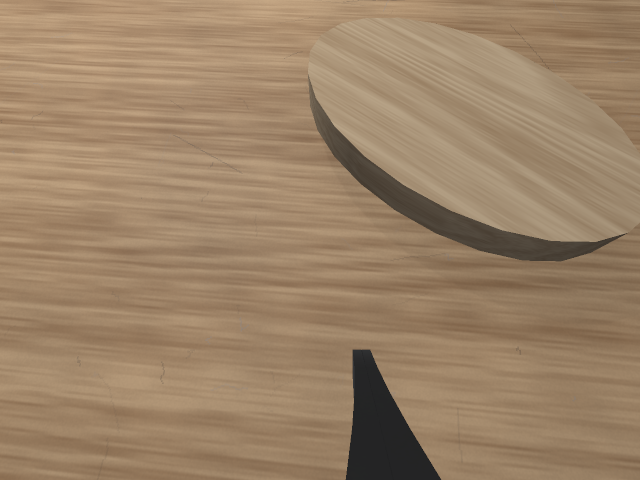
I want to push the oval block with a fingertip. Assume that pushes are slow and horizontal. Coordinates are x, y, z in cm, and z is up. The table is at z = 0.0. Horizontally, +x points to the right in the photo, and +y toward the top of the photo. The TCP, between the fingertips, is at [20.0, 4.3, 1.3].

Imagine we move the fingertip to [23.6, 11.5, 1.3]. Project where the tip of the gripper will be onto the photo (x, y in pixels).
[441, 170]

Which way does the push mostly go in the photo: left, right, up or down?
up

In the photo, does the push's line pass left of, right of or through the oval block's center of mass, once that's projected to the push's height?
Through it

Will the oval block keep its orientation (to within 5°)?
Yes

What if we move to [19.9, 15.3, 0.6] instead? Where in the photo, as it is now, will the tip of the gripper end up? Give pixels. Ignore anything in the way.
[346, 110]

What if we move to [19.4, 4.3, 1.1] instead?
[341, 360]

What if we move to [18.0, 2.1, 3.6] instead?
[290, 446]

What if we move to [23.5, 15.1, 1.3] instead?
[430, 100]

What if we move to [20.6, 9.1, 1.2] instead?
[370, 226]
